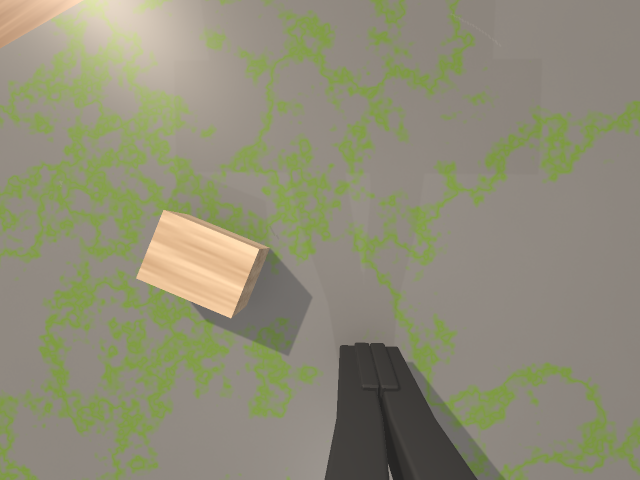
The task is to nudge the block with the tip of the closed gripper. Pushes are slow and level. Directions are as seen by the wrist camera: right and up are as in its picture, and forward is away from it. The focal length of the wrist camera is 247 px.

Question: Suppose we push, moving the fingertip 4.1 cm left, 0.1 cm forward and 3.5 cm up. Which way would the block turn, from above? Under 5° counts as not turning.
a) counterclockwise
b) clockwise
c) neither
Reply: a

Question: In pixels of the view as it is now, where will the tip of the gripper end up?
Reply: (251, 260)
